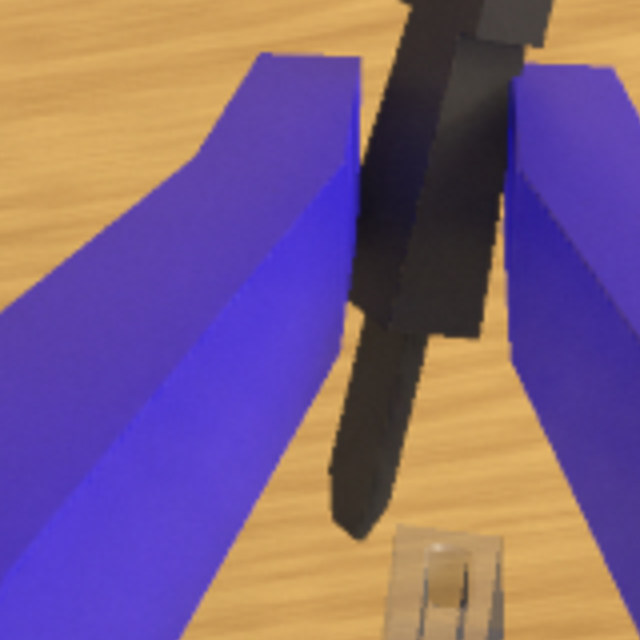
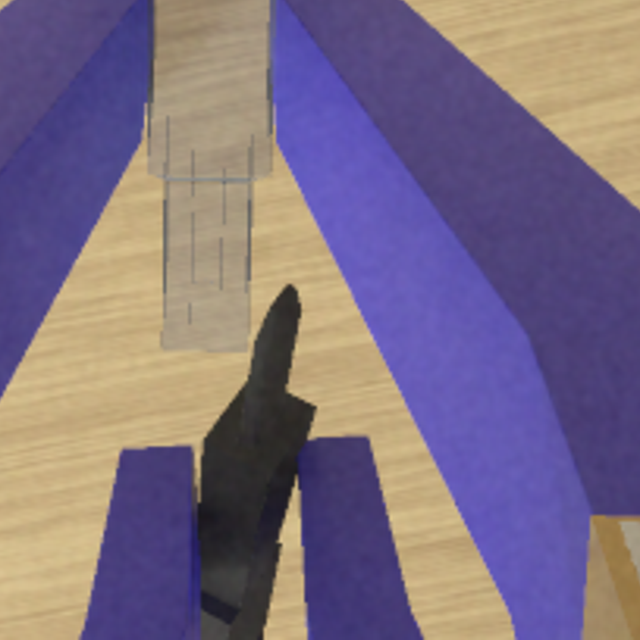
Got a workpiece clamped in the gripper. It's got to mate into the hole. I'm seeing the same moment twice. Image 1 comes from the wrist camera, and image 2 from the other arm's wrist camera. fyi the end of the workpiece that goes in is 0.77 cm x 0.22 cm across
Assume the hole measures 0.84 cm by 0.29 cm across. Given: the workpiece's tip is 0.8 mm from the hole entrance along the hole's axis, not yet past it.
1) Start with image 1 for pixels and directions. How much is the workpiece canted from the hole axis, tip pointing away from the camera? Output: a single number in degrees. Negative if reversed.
-8
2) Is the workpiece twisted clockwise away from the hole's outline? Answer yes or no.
No
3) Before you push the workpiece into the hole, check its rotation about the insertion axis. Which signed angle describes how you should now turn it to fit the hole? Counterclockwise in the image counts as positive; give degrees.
-27°
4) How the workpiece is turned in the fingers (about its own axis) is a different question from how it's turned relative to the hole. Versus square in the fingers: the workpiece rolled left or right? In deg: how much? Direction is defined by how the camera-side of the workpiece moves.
28° right
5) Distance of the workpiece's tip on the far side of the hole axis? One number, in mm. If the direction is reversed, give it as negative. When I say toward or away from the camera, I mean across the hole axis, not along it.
3
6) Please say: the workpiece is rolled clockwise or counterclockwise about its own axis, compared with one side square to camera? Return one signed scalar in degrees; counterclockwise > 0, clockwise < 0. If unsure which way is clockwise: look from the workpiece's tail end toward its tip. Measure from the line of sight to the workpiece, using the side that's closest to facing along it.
30
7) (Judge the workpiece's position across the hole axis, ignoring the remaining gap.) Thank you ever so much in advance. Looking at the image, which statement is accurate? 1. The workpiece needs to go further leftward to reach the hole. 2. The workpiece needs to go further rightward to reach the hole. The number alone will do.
2
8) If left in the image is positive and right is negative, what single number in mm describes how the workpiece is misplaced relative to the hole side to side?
+8 mm
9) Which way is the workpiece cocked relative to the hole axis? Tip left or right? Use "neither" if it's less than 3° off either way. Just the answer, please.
Left
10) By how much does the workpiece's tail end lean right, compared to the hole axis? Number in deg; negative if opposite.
6
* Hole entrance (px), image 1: (448, 574)
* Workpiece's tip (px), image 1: (348, 528)
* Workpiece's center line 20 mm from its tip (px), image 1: (410, 267)
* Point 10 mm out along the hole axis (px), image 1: (466, 447)
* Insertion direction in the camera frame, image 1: [-0.12, 0.97, 0.20]
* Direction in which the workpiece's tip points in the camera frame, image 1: [-0.23, 0.97, 0.07]
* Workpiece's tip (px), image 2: (283, 297)
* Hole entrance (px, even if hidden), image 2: (205, 308)
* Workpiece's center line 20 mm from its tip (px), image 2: (256, 446)
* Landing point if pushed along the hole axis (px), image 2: (283, 290)
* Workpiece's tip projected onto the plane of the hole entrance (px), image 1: (347, 539)
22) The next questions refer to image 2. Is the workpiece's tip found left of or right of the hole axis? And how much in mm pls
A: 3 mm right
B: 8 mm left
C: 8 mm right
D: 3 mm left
C
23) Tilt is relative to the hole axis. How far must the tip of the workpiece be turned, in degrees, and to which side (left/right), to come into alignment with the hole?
6 degrees, left
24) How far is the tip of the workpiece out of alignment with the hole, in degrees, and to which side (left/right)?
6 degrees, right
